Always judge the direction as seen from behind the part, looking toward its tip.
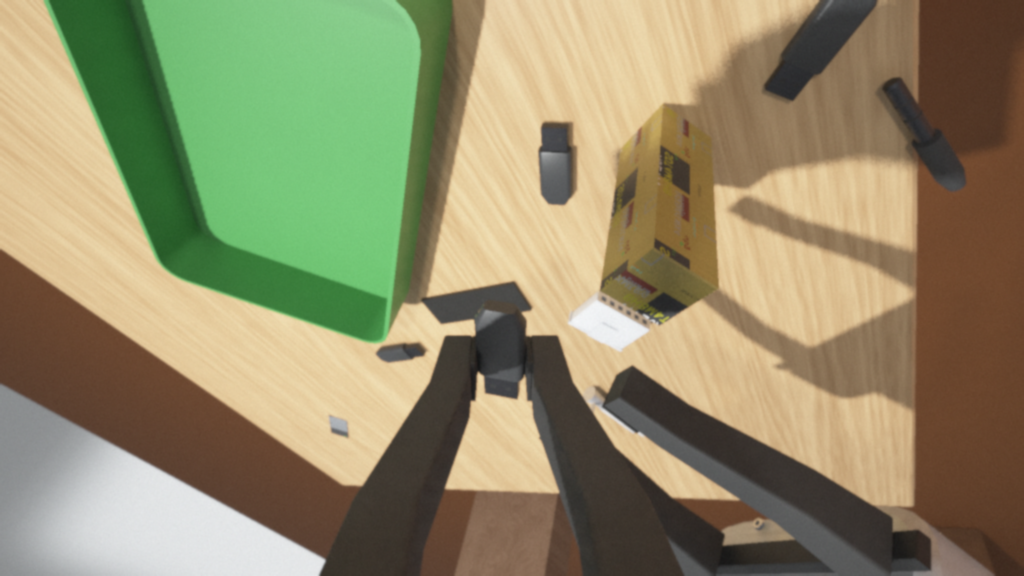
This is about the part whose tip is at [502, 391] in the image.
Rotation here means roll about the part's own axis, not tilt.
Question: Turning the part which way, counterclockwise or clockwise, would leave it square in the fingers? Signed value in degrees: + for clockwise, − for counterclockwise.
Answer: -13.5
